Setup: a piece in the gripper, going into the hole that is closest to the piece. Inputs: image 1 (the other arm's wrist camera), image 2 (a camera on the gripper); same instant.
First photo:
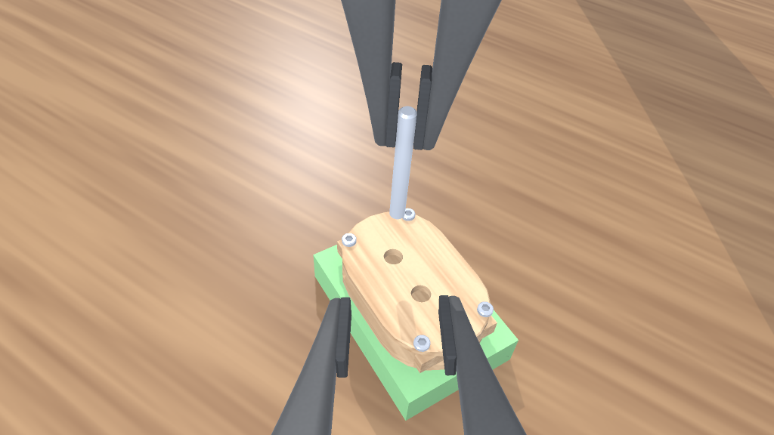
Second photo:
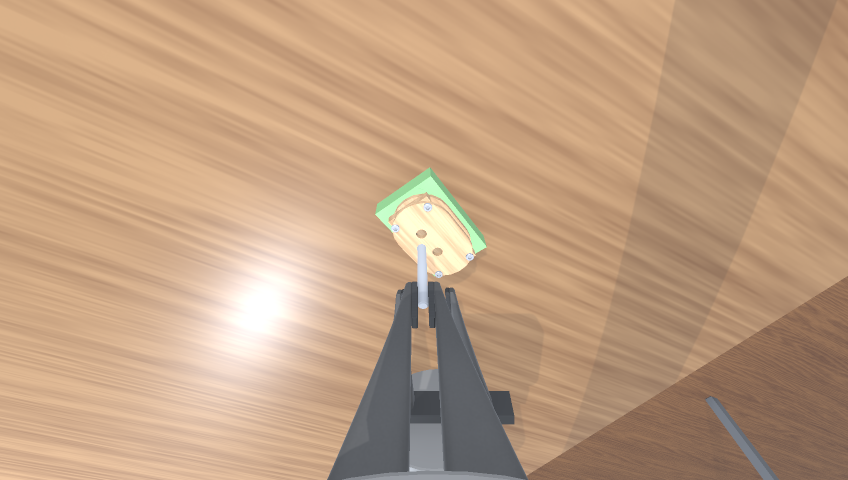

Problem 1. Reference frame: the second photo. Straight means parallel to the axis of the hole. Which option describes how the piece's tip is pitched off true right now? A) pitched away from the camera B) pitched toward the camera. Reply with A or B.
B
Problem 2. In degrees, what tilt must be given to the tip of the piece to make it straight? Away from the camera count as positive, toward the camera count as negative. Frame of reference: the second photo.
+3°
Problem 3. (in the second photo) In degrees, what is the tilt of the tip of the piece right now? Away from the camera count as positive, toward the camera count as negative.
-3°
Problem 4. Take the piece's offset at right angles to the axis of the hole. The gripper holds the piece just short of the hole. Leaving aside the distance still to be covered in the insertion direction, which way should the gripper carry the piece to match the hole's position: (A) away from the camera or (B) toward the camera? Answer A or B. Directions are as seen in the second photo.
A
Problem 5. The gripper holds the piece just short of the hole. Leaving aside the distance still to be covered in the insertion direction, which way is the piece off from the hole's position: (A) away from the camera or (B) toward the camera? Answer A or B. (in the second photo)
B
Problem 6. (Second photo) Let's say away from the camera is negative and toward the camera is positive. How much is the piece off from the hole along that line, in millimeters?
+2.7 mm
